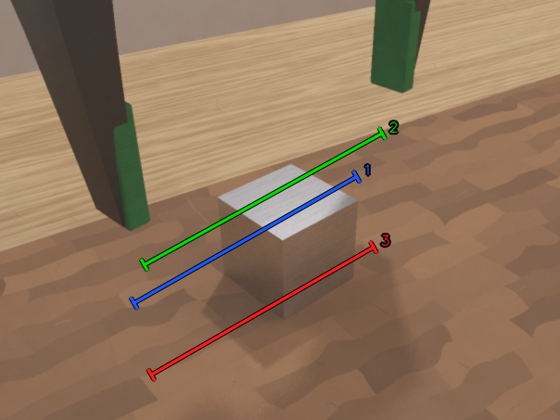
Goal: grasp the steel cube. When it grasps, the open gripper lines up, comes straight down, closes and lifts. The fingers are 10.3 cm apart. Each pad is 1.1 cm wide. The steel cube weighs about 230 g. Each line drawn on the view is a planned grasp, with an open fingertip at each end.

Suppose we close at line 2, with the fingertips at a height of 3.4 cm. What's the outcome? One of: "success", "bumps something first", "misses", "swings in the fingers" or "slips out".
misses
